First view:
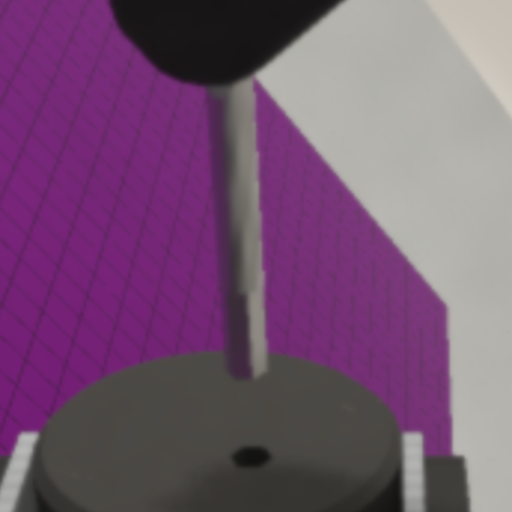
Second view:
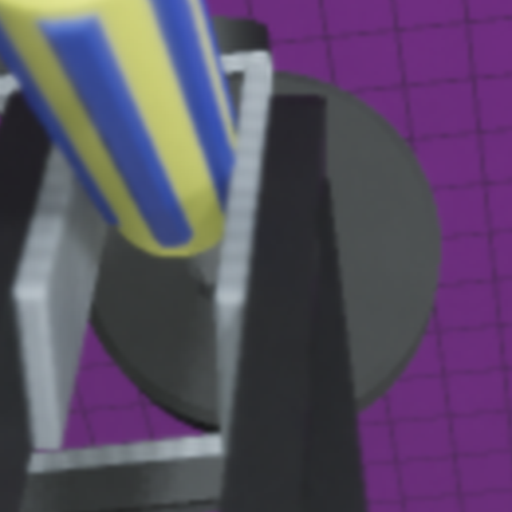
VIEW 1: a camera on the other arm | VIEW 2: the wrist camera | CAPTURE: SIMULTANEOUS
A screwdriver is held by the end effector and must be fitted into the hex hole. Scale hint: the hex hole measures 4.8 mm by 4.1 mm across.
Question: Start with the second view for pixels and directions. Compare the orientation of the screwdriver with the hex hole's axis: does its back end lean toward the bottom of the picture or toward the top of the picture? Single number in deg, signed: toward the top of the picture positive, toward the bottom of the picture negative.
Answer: 0
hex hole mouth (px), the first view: [251, 456]
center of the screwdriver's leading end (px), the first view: [246, 371]
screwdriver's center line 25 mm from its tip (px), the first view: [232, 139]
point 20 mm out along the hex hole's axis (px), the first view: [241, 288]
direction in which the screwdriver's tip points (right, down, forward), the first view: [0.00, 0.82, 0.57]
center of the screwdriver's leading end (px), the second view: [209, 265]
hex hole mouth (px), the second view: [217, 283]
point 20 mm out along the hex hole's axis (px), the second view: [201, 247]
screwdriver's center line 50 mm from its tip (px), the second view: [159, 149]
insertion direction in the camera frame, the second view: [-0.01, 0.21, 0.98]
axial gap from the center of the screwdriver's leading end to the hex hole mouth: 10.5 mm
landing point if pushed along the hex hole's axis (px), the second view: [217, 283]
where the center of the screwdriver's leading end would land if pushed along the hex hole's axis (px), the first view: [251, 456]
